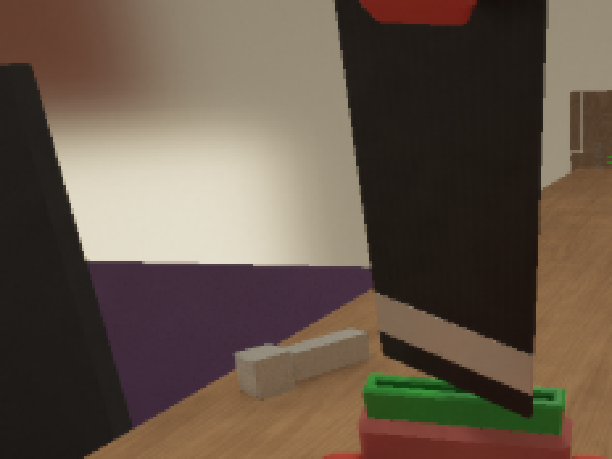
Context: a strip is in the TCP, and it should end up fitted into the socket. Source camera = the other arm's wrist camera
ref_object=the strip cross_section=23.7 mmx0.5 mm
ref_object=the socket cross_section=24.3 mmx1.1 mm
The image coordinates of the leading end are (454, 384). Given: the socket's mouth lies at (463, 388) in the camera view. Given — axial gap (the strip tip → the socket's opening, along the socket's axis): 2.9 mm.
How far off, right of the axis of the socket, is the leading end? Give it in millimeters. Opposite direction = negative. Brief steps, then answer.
Leading end at (454, 384), socket at (463, 388)
Gap along the axis ≈ 2.9 mm
Pushed straight in, it lands at (455, 401)
Its miss has a component of 9.4 px left
Scale that way ≈ 7.44 px/mm
Offset = 9.4 / 7.44 = 1.3 mm
So: -1.3
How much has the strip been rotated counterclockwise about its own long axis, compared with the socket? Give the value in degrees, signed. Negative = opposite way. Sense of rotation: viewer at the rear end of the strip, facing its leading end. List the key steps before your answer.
Across its leading end, its midline runs from (386, 355) to (527, 416)
Matched to the socket, that would run from (369, 377) to (540, 391)
So it's rolled about 26° clockwise
So: -26
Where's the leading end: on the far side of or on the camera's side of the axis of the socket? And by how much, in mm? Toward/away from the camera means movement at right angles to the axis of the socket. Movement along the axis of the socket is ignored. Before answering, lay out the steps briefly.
Leading end at (454, 384), socket at (463, 388)
Gap along the axis ≈ 2.9 mm
Pushed straight in, it lands at (455, 401)
Its miss has a component of 12.1 px towards the camera
Scale that way ≈ 4.92 px/mm
Offset = 12.1 / 4.92 = 2.5 mm
So: camera's side, 2.5 mm
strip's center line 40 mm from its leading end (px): (435, 58)
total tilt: 0°
